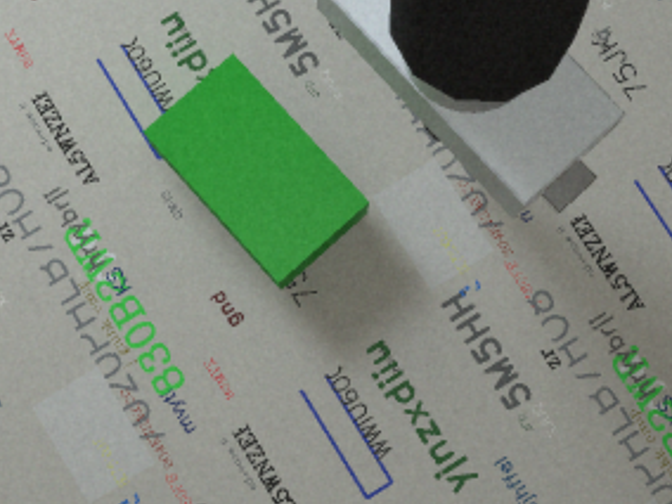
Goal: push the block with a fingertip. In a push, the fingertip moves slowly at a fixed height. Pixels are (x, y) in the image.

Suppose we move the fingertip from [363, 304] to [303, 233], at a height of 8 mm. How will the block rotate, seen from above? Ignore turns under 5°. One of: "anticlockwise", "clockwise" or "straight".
straight
